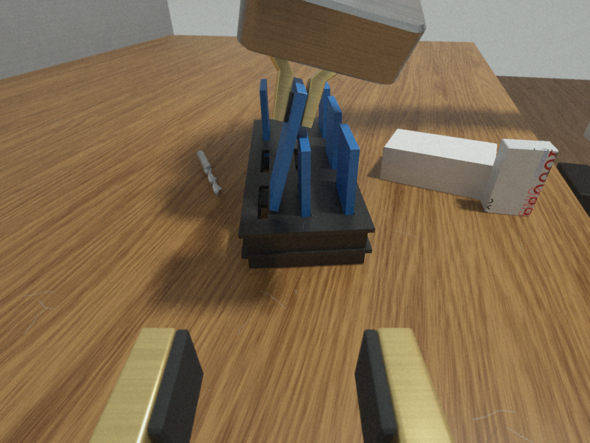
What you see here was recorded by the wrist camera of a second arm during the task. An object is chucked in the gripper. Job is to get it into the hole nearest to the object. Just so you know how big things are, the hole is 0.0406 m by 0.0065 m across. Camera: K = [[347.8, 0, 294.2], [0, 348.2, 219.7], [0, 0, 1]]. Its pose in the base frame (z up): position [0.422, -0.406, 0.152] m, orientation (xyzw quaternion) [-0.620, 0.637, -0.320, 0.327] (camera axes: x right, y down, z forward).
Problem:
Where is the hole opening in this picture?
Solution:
(263,201)
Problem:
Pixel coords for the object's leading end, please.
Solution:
(273,195)
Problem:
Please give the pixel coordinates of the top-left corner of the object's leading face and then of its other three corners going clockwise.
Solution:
(269,181), (277,183), (277,211), (269,210)
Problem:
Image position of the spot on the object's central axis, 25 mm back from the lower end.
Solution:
(281,161)
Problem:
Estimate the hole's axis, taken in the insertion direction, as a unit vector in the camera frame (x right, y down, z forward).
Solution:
[0.02, 0.81, 0.58]
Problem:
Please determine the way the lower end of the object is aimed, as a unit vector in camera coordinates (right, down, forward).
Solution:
[-0.24, 0.83, 0.51]
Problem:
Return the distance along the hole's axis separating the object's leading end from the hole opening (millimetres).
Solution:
2
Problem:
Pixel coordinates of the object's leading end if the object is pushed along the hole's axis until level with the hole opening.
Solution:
(273,198)
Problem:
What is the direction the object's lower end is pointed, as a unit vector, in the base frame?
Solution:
[-0.06, 0.26, -0.96]
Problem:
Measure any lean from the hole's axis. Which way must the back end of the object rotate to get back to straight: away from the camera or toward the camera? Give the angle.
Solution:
Toward the camera, 2°
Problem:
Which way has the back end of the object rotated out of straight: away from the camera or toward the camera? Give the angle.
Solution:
Away from the camera, 2°
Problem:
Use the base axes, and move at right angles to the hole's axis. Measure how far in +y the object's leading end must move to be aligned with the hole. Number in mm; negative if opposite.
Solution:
7
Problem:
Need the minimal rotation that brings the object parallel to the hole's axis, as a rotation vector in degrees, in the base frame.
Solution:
[-15, -3, 0]
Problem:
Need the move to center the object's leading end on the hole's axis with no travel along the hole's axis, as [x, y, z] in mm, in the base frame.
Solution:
[-3.4, 6.9, 0.0]
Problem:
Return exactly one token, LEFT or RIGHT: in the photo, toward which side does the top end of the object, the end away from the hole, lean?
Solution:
RIGHT
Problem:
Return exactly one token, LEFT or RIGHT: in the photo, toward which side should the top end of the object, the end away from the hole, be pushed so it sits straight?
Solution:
LEFT
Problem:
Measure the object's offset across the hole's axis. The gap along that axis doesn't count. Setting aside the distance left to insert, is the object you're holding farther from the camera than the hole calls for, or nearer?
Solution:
Farther
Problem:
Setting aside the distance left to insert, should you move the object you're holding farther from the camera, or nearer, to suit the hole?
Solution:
Nearer
